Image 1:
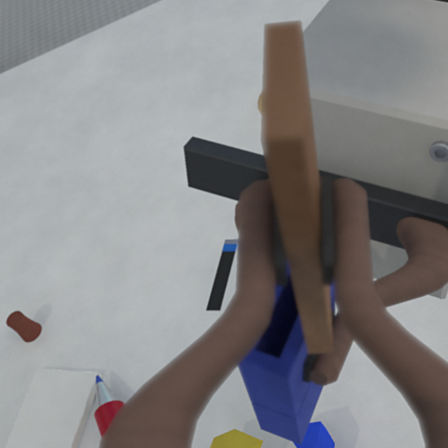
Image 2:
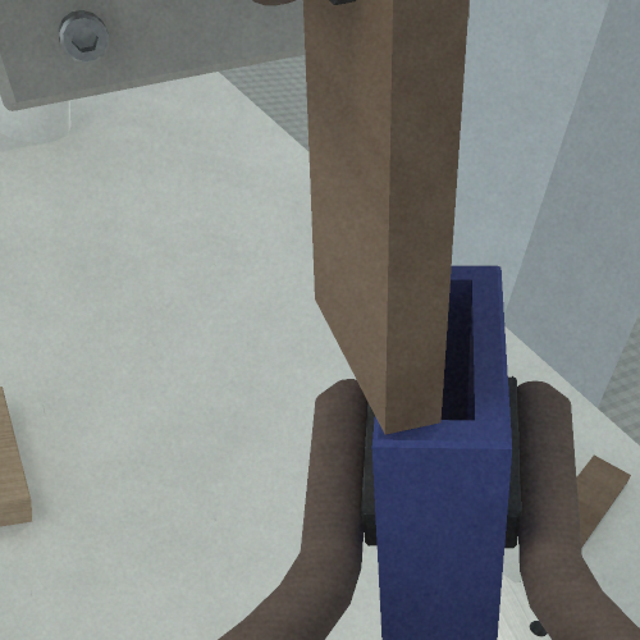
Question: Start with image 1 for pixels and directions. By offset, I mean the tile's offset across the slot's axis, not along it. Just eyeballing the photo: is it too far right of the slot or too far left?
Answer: It's too far right.

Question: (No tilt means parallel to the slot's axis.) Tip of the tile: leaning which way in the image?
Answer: Right

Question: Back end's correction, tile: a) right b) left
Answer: a

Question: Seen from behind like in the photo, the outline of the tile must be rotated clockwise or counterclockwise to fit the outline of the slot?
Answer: clockwise

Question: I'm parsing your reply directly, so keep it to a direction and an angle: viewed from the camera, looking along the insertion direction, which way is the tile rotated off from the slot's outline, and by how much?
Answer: counterclockwise 22°

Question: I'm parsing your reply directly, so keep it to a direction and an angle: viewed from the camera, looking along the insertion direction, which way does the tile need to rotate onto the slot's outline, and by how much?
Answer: clockwise 22°
